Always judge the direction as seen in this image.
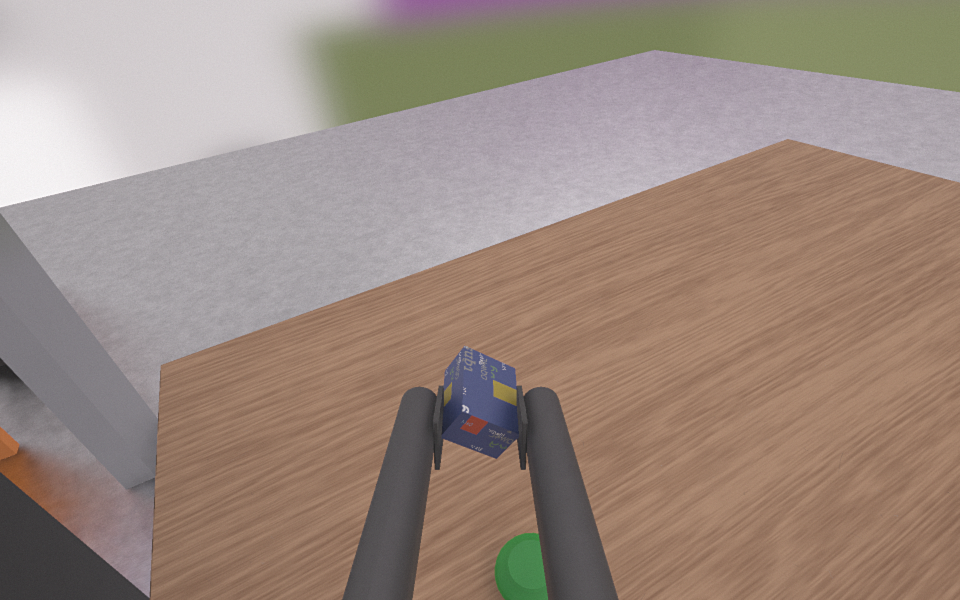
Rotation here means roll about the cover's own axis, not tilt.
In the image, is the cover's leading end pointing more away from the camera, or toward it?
Away
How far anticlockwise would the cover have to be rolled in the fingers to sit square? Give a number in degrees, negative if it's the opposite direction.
31.3
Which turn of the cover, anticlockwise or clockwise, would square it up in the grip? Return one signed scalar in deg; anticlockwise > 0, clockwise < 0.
31.3
